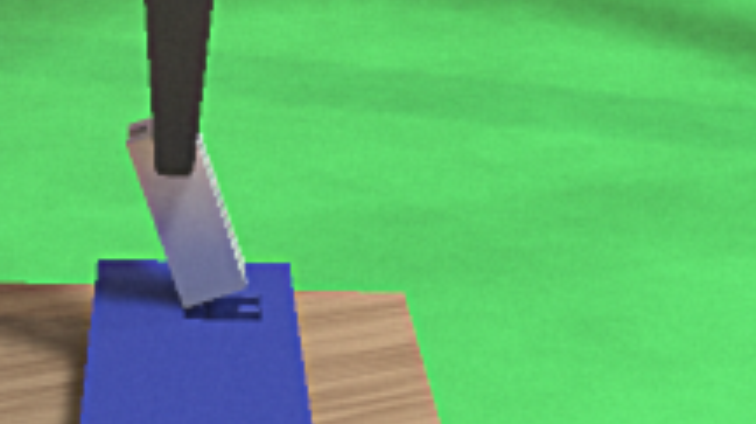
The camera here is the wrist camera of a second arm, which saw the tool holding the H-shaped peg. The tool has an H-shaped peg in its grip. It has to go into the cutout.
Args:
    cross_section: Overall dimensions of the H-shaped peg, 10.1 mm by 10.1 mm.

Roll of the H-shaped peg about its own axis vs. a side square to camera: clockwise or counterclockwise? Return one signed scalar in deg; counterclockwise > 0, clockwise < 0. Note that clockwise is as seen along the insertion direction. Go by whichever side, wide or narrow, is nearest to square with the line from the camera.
-6

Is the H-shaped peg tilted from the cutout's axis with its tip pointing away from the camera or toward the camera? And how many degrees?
Away, 3°

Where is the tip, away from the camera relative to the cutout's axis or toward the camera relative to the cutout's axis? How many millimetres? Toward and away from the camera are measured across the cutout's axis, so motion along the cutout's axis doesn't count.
Away, 3.2 mm

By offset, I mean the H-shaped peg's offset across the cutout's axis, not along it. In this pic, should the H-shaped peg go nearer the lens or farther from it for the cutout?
Nearer

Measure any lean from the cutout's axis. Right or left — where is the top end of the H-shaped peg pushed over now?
It is pushed over to the left.

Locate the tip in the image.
x=214, y=286

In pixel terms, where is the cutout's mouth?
x=220, y=306

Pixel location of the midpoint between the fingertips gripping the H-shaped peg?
x=174, y=160

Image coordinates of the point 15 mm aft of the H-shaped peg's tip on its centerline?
x=184, y=198

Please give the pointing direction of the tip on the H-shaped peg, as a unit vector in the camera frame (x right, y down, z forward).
[0.34, 0.85, 0.41]

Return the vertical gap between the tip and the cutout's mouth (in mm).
2.1 mm

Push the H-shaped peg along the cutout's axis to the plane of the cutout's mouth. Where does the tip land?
x=214, y=298

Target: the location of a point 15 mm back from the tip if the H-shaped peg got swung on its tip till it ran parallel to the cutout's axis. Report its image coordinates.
x=218, y=192
